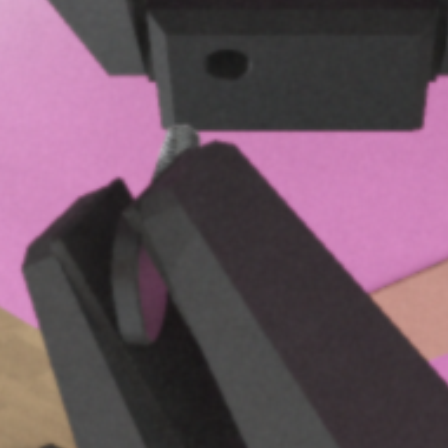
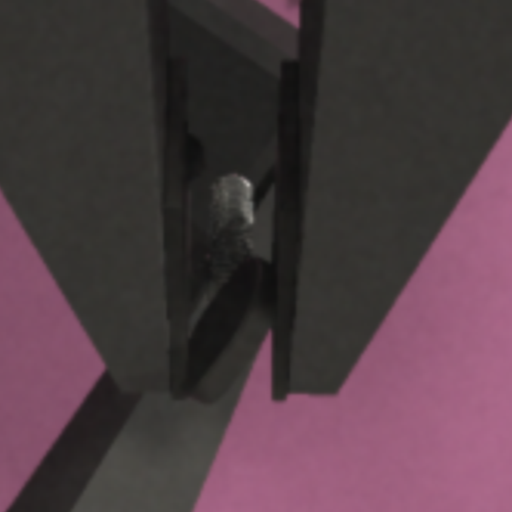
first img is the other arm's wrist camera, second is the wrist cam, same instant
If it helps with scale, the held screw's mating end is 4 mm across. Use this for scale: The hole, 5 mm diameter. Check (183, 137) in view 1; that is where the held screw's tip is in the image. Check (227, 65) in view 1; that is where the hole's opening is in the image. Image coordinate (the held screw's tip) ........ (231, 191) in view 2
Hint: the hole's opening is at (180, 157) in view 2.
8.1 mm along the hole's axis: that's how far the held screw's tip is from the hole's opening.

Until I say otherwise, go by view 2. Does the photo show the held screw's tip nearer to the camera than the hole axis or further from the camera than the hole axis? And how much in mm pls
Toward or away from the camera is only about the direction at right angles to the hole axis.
0.5 mm further
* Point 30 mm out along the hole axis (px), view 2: (173, 273)
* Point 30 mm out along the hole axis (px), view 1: (218, 306)
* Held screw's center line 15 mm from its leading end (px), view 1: (153, 234)
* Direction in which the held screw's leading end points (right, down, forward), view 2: [-0.01, -0.69, 0.72]
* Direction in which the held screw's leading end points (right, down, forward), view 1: [0.13, -0.63, 0.76]
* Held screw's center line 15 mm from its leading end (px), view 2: (229, 290)
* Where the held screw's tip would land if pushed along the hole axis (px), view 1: (187, 78)
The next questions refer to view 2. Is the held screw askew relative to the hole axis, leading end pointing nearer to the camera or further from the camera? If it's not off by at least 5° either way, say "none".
Nearer
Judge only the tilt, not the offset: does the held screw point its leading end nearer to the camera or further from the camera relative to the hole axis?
Nearer
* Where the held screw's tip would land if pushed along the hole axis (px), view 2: (230, 163)
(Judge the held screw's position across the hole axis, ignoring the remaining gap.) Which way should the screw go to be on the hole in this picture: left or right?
left
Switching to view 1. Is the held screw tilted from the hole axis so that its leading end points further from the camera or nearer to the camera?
Further
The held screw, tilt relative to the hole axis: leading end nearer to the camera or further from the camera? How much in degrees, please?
12° further
